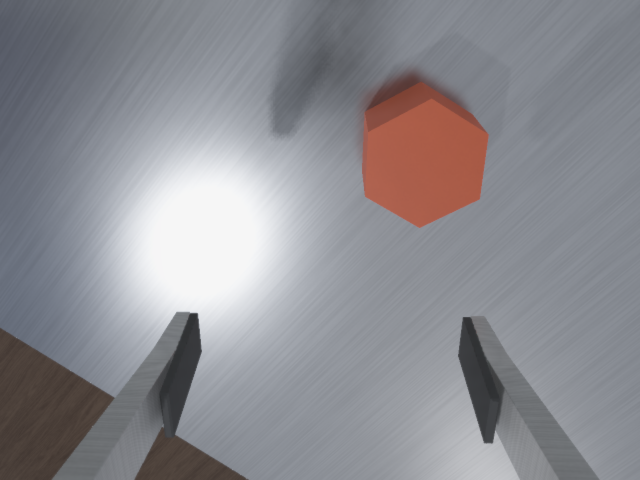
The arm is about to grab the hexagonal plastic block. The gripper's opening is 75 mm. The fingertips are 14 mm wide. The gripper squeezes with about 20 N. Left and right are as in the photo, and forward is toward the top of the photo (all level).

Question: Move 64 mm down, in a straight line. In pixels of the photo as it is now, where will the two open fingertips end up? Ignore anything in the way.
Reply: (233, 237) and (429, 239)

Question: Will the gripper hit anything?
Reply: No

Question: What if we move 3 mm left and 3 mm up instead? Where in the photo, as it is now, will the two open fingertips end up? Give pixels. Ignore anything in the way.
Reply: (189, 337) and (452, 341)

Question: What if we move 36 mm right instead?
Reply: (323, 333) and (584, 337)

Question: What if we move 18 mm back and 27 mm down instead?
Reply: (220, 332) and (440, 336)

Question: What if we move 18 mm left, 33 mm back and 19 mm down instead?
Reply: (167, 379) and (387, 383)

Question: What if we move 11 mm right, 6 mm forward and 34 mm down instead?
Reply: (250, 259) and (475, 262)

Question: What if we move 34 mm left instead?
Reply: (85, 330) and (343, 334)

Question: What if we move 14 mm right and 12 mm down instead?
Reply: (254, 309) and (499, 313)

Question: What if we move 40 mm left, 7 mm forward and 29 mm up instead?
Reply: (11, 372) and (319, 377)
